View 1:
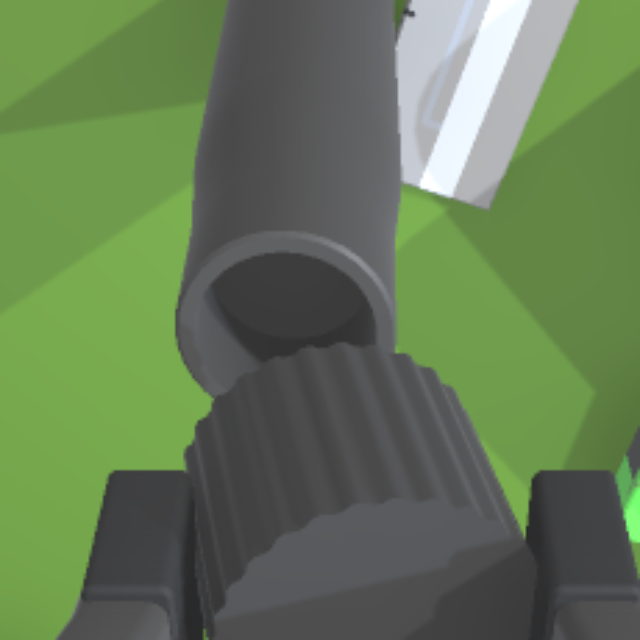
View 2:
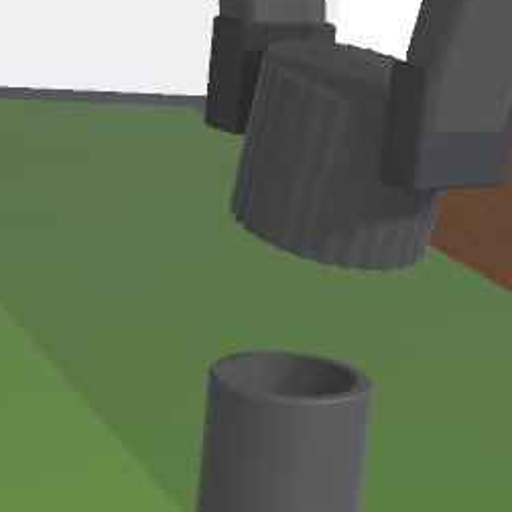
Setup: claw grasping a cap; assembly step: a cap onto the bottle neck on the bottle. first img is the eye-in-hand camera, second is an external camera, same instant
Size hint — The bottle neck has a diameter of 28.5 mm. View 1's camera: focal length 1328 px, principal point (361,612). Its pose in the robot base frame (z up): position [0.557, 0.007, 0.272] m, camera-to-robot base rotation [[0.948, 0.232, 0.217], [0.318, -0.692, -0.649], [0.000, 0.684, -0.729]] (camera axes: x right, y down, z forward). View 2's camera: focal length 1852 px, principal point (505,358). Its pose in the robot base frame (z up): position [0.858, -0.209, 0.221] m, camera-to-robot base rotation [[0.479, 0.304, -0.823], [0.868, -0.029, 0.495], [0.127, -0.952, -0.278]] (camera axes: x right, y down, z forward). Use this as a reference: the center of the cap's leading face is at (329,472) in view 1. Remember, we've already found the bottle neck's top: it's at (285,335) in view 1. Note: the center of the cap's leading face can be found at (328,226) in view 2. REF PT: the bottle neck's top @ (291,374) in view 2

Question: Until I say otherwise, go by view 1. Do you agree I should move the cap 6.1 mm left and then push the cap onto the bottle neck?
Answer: No. Swing the cap's back end 12° left, pivoting on its leading end. Then make that move, and guide it straight on.
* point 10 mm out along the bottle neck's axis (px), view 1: (282,379)
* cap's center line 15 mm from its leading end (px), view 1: (356,557)
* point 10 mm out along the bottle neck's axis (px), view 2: (296,319)
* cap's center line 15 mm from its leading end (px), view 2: (349,143)
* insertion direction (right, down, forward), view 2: [-0.13, 0.95, 0.28]
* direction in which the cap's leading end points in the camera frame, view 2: [-0.27, 0.88, 0.40]
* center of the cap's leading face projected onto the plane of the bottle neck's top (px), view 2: (311,385)
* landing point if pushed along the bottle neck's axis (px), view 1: (333,339)
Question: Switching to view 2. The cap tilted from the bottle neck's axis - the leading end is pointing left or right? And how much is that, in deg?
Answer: 8° left
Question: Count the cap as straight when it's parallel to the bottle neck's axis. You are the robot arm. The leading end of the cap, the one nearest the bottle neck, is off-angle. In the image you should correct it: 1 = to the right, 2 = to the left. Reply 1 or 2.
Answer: 1
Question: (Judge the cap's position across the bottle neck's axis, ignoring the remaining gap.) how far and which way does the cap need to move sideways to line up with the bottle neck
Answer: 3.7 mm left
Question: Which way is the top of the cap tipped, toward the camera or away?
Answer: toward
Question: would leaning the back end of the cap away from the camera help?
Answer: yes
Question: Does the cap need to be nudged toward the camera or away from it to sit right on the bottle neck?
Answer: Away from it
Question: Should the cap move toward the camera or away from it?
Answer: away
